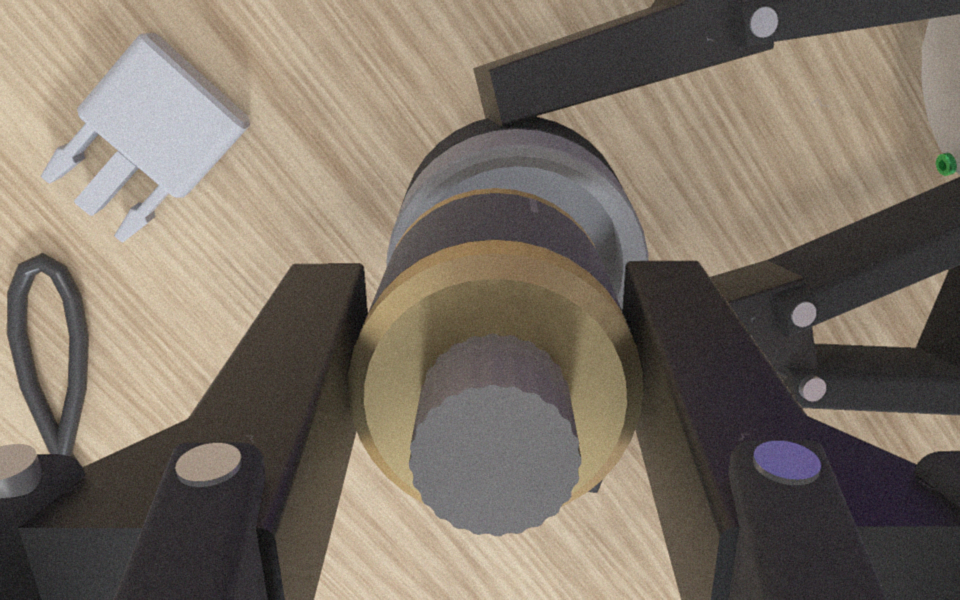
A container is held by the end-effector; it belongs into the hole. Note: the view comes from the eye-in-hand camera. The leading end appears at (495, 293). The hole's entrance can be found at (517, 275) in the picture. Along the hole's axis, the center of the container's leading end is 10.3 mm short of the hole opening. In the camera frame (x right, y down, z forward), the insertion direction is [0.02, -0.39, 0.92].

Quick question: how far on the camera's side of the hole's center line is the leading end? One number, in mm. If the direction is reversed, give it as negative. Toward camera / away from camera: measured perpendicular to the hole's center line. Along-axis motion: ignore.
1
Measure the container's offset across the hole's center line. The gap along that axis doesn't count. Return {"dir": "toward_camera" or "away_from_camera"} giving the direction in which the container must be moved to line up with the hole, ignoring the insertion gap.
{"dir": "away_from_camera"}
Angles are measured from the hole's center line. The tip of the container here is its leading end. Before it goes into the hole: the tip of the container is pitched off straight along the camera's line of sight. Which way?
Away from the lens
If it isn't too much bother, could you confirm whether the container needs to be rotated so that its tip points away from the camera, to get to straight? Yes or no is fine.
No
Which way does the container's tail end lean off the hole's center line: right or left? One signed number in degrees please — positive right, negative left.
0
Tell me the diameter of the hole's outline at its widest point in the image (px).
215
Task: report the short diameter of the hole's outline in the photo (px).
200
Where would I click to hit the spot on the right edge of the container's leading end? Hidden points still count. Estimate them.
(590, 289)
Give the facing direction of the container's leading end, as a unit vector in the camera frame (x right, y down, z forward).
[0.02, -0.34, 0.94]
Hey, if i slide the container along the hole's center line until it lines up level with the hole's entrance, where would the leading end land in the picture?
(495, 267)
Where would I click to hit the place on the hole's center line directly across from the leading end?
(518, 301)
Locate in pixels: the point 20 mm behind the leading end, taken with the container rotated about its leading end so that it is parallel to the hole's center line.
(495, 355)
